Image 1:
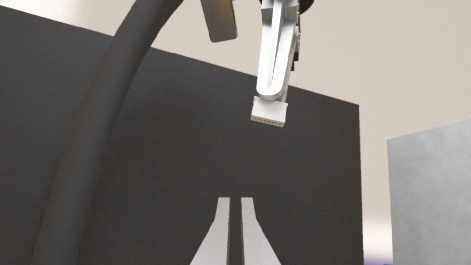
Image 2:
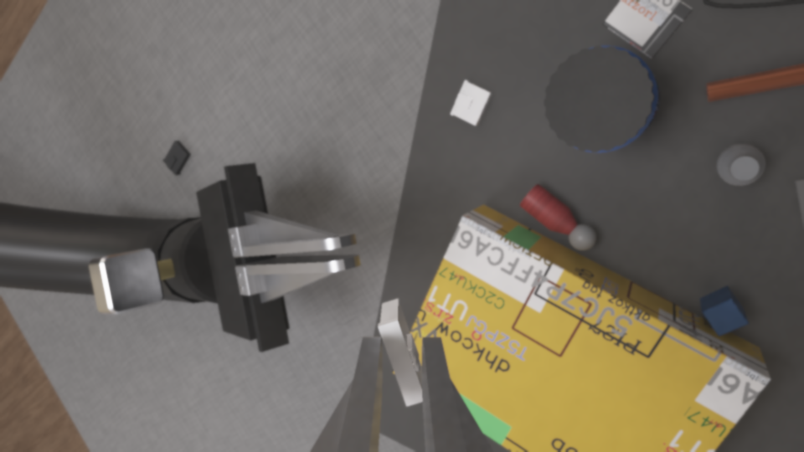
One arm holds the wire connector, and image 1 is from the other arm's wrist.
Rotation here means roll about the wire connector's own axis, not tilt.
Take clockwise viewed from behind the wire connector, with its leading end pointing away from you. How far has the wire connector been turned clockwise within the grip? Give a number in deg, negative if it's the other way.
-18

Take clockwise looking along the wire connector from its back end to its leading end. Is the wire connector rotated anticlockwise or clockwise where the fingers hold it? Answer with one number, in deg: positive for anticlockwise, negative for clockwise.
18
